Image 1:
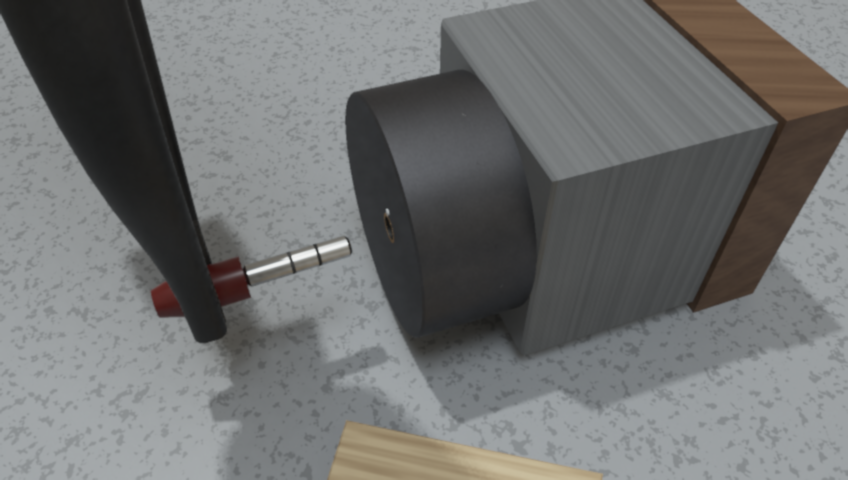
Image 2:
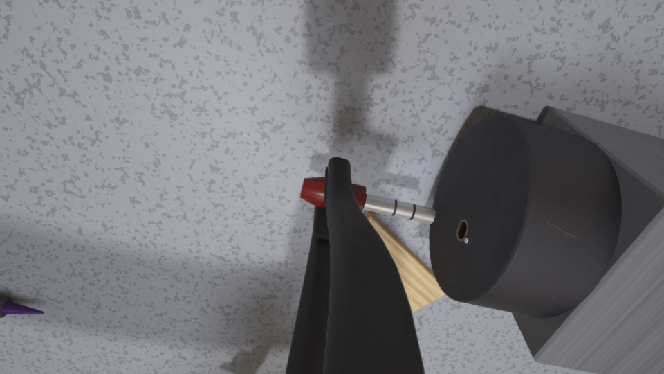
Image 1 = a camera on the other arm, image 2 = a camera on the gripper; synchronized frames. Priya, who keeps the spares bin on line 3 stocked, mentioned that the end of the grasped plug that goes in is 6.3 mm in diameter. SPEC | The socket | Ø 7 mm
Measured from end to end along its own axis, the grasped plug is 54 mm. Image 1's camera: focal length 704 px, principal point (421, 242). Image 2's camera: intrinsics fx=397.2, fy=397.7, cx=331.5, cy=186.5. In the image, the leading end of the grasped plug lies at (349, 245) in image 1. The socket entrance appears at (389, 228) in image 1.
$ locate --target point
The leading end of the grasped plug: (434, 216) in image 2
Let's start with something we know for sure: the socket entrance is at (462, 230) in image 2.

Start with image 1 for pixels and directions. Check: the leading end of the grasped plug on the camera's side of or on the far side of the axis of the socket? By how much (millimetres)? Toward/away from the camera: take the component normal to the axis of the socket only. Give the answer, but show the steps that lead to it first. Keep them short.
Image 1: tip at (349, 245), socket at (389, 228)
Image 2: tip at (434, 216), socket at (462, 230)
Let g be the gap along the axis, d the offset away from image 1's camera, and s the offset downward in image 1
s ≈ 1.8 mm
In image 1 it looks 11.9 mm out along the axis: 0.98 g + 0.19 d = 11.9
In image 2 it looks -2.8 mm across the axis (down is positive): -0.96 d + 0.27 s = -2.8
Solving: g = 11.5 mm, d = 3.4 mm
Answer: Far side, 3.4 mm
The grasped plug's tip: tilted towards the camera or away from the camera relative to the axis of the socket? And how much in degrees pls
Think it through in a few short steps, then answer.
If it were straight, the grasped plug would be seen about 83° from end-on
It's seen about 82° from end-on
Its back end leans 83 - 82 = 1° towards the camera, so its tip points away from the camera
Answer: Away, 1°
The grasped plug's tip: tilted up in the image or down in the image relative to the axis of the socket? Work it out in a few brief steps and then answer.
Tip at (349, 245)
50 mm back along its center line: (170, 299)
If it were straight, that would be at (168, 293)
The difference has a component of 6.5 px down in the image
At about 3.76 px/mm, that's 6.5 / 3.76 = 1.7 mm
Its back end leans asin(1.7 / 50) = 2° that way, so its tip points up in the image
Answer: Up
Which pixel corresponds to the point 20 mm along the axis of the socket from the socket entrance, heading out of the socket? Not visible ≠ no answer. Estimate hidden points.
(319, 246)
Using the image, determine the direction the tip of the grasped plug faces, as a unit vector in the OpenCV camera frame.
[0.93, -0.29, 0.23]
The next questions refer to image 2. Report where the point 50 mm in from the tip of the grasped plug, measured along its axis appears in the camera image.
(311, 190)
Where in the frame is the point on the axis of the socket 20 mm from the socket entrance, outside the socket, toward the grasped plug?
(414, 219)
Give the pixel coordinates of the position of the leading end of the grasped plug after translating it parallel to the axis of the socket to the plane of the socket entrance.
(460, 222)
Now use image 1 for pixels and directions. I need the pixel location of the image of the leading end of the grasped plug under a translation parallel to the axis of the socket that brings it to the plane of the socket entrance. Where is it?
(388, 234)
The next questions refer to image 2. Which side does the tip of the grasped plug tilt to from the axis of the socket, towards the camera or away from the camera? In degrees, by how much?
Towards, 2°
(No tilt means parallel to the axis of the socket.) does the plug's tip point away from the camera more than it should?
no
